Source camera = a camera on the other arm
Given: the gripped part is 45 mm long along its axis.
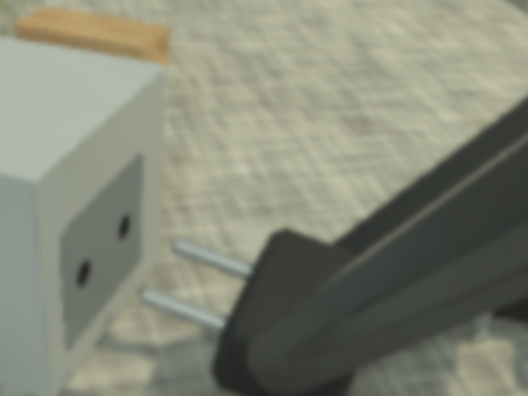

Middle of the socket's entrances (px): (104, 249)
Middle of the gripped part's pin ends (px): (159, 268)
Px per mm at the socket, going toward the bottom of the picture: 4.7
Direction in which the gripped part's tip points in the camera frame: [-0.93, -0.35, 0.06]
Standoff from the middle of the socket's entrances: 12.3 mm
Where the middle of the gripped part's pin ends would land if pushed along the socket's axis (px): (106, 254)
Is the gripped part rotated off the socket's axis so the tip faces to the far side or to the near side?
Near side
